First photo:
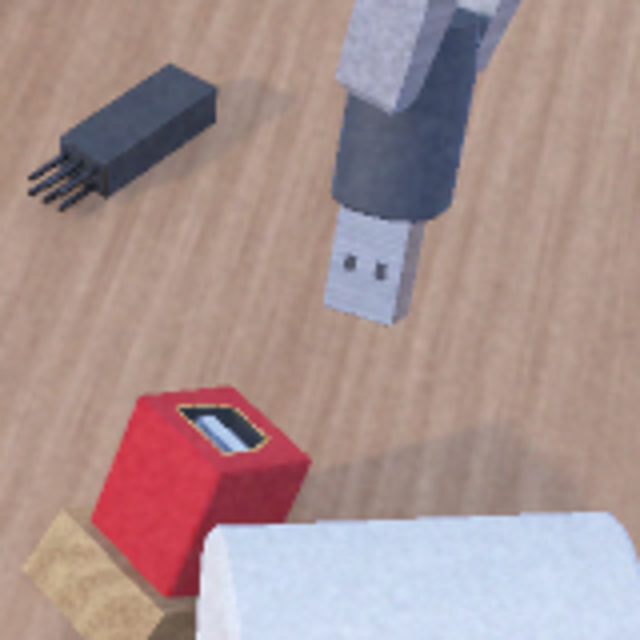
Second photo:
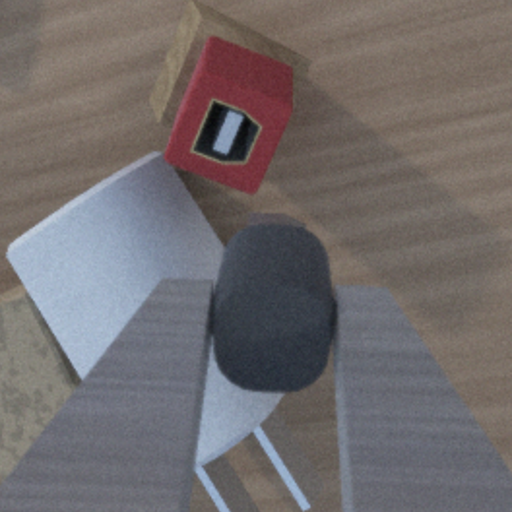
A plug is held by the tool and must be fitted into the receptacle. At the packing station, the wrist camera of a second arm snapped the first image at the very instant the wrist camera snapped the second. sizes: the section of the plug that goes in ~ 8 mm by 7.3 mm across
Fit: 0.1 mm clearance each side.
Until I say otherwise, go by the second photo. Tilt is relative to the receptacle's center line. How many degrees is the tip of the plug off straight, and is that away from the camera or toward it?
13.2°, away from the camera

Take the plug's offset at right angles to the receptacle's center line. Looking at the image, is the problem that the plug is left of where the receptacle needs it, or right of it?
It's right of it.

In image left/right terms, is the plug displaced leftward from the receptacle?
No

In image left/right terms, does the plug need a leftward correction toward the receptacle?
Yes

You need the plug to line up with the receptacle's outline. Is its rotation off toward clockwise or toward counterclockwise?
It's off toward counterclockwise.

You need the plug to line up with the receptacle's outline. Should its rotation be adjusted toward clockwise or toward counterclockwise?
It should be adjusted toward clockwise.

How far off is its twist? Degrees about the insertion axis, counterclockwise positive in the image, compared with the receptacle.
+20.3

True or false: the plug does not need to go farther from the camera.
True

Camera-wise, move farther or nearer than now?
Nearer
